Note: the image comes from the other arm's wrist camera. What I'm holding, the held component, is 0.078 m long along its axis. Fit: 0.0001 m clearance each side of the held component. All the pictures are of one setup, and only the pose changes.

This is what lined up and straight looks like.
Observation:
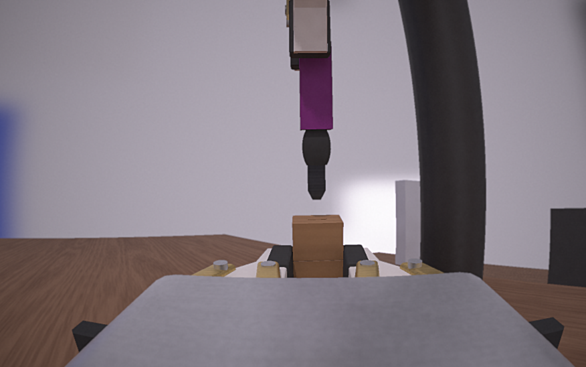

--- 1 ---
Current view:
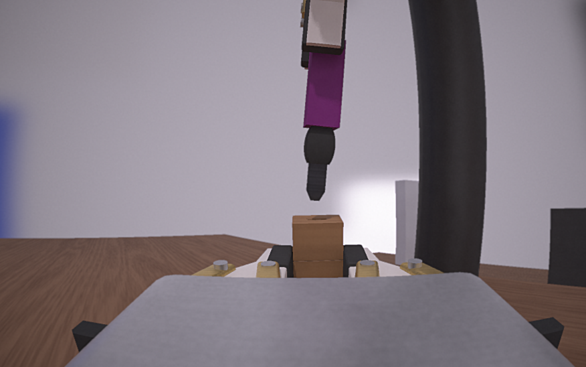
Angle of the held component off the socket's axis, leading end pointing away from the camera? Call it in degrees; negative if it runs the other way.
-4
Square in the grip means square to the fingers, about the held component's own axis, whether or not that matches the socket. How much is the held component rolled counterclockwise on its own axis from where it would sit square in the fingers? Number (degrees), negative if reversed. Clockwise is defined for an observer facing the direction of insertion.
5
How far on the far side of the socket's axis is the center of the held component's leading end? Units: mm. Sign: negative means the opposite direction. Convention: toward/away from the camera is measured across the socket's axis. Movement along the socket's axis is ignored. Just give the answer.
-6
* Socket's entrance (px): [316, 218]
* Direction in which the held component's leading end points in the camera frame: [-0.08, 0.99, 0.11]

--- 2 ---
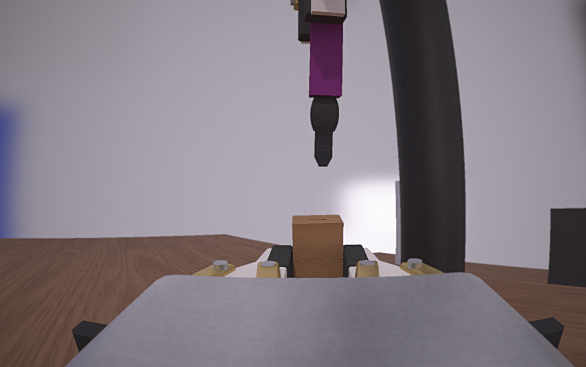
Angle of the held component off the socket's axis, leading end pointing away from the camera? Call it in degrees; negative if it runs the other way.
2
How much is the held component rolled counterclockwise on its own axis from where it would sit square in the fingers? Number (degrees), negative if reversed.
-7
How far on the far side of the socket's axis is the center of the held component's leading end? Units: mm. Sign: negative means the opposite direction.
1
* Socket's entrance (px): [316, 218]
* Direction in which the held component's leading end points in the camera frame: [-0.02, 0.98, 0.22]

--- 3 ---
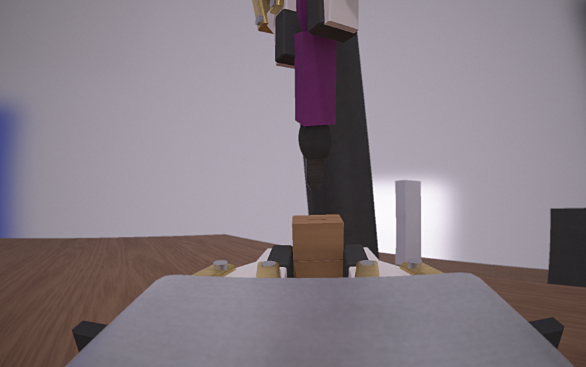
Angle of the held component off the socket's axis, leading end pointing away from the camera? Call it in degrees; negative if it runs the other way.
14
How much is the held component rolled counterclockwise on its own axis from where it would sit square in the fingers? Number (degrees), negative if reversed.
-16
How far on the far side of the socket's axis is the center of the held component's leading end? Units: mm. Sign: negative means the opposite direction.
4
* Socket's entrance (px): [316, 218]
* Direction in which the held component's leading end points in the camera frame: [0.00, 0.91, 0.41]

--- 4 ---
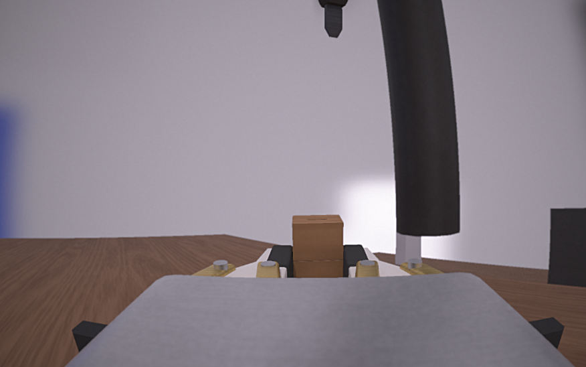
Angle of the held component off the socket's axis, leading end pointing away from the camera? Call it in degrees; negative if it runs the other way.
0
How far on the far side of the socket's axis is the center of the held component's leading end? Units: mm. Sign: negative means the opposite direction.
1
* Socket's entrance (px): [316, 218]
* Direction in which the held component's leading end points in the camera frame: [-0.01, 0.98, 0.19]

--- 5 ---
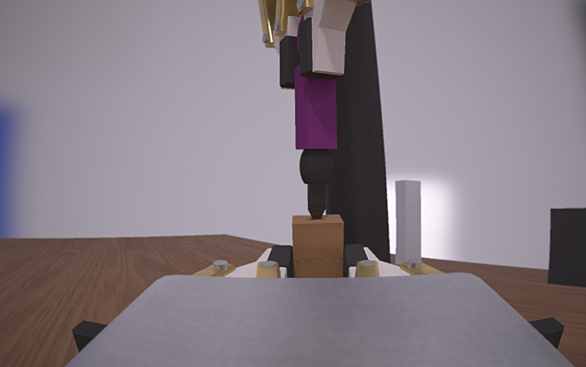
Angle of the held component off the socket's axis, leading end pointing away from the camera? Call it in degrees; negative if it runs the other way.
-3
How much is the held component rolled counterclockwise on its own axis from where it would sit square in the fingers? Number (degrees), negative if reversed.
0
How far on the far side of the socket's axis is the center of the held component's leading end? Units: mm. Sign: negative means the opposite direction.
0
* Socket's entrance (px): [316, 218]
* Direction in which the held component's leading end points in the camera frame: [0.02, 0.99, 0.13]

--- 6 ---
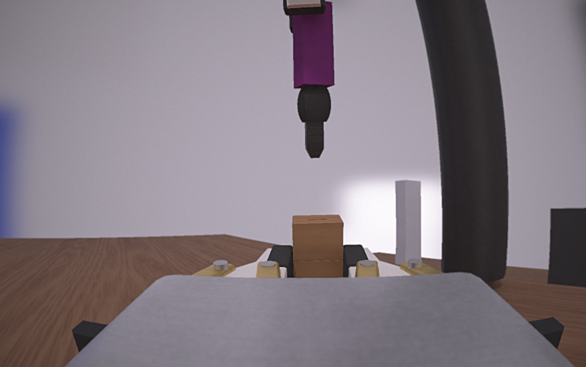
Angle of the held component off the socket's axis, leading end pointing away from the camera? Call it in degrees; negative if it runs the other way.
1
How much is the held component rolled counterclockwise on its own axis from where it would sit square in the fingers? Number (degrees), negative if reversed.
22
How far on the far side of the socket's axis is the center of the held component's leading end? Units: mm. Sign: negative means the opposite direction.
-2
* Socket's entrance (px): [316, 218]
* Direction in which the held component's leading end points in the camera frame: [0.02, 0.98, 0.19]

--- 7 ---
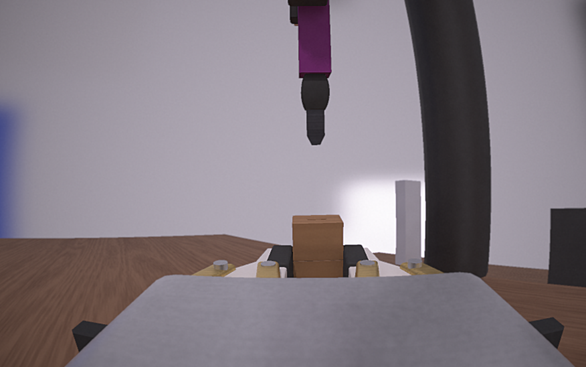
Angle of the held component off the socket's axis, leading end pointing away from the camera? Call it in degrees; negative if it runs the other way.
0
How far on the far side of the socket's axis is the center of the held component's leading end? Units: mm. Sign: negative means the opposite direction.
0
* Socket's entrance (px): [316, 218]
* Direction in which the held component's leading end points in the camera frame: [0.02, 0.98, 0.18]
